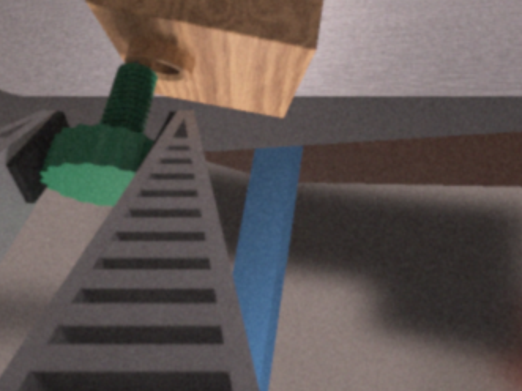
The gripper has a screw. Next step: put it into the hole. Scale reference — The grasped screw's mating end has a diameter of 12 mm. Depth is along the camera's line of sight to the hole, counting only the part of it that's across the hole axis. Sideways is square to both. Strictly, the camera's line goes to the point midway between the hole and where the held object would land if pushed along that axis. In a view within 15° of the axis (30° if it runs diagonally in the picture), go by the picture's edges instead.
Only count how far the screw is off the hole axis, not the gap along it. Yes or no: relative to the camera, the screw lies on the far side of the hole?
Yes
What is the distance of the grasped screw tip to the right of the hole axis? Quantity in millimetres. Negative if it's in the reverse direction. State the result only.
-5.3
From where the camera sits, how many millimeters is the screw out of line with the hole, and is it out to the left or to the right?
5.3 mm, to the left
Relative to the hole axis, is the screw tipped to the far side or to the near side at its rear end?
near side
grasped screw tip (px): [138, 74]
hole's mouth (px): [158, 71]
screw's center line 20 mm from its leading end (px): [121, 130]
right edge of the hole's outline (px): [178, 76]
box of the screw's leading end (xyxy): [117, 61, 157, 85]
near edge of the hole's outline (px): [160, 64]
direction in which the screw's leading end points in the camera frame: [0.00, -0.83, 0.55]
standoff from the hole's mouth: 1.8 mm
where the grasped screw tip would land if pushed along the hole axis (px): [139, 68]
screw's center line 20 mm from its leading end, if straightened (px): [119, 137]
